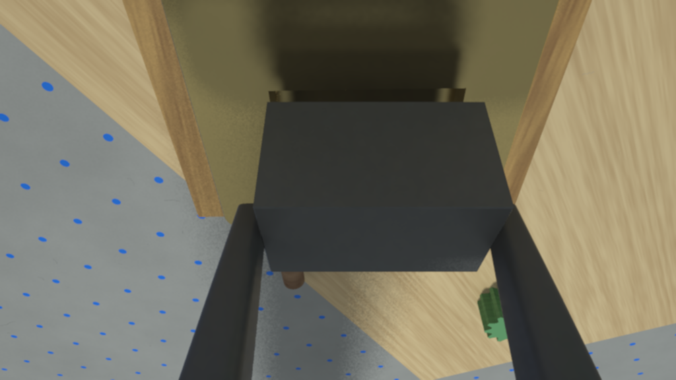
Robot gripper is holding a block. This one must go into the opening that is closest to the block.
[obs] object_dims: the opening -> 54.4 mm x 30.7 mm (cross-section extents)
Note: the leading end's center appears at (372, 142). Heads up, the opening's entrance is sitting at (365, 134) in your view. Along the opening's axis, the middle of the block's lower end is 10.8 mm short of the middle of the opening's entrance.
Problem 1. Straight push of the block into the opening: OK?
Not yet. Swing the block's back end 9° nearer to the camera, pivoting on its leading end. Shift the block 2 mm to the left and 5 mm further from the camera. Then guide it straight in.

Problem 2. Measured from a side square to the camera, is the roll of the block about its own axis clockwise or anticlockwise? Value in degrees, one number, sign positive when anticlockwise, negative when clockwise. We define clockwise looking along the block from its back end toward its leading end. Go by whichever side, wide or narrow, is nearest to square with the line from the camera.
-6

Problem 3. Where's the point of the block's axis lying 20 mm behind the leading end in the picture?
(375, 202)

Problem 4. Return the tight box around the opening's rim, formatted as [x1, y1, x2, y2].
[268, 88, 466, 173]

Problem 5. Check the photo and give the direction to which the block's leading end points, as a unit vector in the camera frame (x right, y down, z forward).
[0.00, -0.81, 0.59]

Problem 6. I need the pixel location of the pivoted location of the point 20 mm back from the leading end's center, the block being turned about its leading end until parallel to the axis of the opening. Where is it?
(376, 193)

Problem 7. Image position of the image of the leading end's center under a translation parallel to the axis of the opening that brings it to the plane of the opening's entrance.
(370, 118)

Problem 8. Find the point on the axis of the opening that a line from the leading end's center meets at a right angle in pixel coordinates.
(367, 157)
